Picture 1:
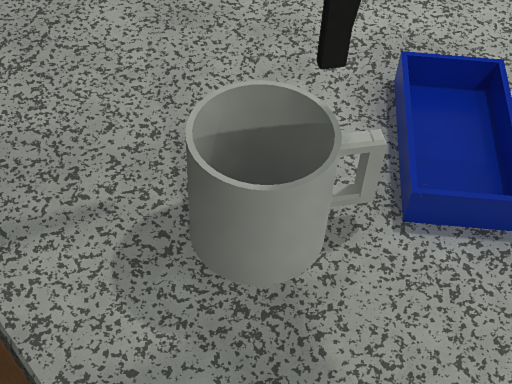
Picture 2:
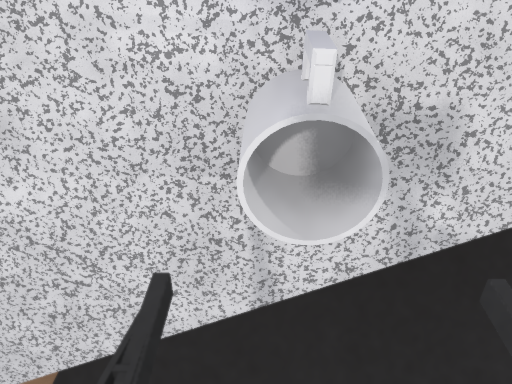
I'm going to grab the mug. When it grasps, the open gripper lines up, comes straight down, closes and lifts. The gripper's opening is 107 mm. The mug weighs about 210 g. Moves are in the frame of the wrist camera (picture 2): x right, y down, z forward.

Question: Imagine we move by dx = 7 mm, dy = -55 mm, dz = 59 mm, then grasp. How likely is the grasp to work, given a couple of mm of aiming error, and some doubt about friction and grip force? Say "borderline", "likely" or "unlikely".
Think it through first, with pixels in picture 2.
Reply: Open fingertips: (210, 146) and (429, 148)
Their height above the table: 90 mm
Way in: clear.
Between the pads: nothing. They close 7 mm short of it.
Answer: unlikely

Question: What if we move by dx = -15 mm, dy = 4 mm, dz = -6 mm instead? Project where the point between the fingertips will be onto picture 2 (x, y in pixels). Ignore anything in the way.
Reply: (283, 302)

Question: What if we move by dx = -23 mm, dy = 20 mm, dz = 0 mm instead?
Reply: (259, 343)

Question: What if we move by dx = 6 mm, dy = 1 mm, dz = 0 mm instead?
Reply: (342, 288)

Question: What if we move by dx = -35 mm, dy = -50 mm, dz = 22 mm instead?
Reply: (228, 148)

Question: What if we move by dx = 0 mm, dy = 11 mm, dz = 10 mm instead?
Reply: (321, 310)

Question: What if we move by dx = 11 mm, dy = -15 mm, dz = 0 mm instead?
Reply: (357, 244)

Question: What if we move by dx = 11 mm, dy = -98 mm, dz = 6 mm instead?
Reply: (353, 10)
